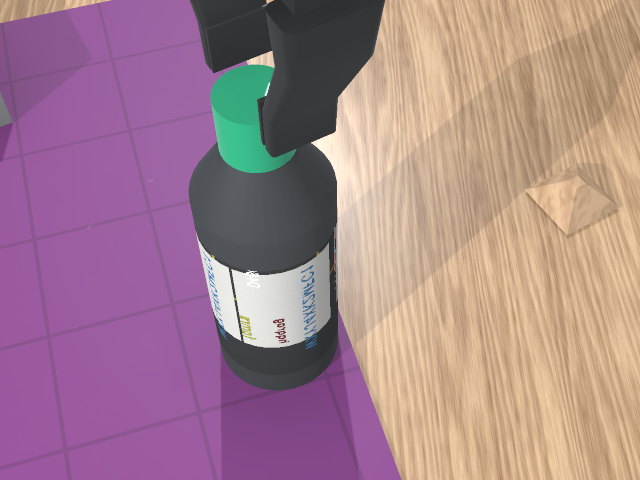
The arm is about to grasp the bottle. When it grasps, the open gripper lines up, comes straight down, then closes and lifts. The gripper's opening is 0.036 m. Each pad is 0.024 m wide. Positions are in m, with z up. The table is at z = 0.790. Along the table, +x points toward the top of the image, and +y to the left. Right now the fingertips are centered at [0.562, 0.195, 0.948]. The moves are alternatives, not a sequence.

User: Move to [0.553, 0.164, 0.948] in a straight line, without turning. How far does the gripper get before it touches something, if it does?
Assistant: About 0.004 m

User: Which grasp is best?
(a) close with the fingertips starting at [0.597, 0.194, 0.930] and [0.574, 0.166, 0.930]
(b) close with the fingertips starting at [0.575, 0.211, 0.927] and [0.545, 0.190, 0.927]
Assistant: (b)

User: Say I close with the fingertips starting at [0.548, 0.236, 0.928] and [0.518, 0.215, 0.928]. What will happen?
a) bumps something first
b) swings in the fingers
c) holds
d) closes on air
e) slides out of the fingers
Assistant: d
